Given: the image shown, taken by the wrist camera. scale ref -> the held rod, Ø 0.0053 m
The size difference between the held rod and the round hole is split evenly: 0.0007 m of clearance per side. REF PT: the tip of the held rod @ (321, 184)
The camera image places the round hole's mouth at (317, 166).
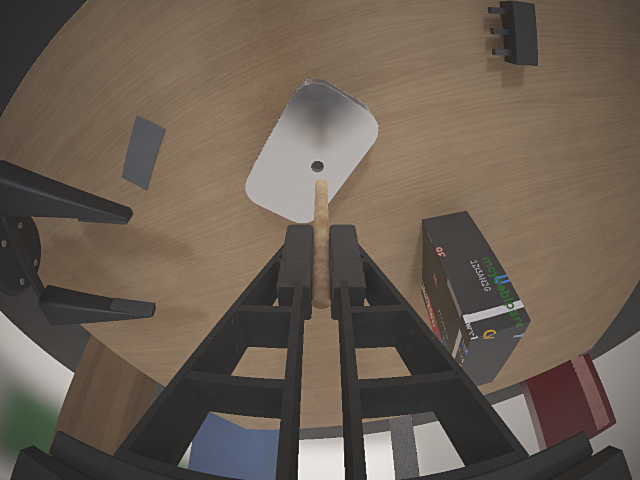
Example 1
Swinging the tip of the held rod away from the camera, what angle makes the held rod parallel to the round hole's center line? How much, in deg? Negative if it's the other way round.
0
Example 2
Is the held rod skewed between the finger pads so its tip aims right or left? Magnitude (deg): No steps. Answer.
0 degrees
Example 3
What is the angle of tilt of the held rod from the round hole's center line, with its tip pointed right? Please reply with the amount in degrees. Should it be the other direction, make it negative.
0
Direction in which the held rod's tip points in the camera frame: [0.00, -0.64, 0.77]
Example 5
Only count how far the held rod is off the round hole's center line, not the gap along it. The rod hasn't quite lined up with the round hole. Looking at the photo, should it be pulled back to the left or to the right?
It should be pulled back to the left.
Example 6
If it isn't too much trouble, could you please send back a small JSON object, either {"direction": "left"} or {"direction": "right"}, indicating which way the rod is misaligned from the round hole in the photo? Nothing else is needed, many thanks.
{"direction": "right"}
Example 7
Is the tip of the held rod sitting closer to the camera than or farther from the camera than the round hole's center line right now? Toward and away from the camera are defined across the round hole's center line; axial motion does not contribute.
Closer
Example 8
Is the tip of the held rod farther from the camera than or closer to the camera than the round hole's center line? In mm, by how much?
Closer, 2.7 mm
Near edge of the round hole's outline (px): (317, 160)
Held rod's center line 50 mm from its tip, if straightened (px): (322, 264)
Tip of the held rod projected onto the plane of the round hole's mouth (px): (320, 161)
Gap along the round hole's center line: 23.9 mm
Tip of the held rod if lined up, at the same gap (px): (317, 189)
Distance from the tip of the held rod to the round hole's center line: 3.2 mm
